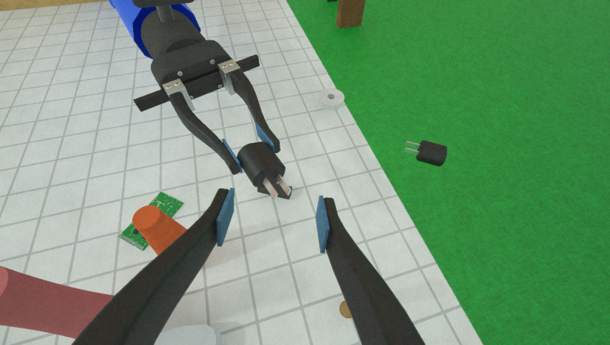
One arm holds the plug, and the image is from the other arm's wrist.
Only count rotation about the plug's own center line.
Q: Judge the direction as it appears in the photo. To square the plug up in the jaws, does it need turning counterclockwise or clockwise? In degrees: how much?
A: counterclockwise, 24°
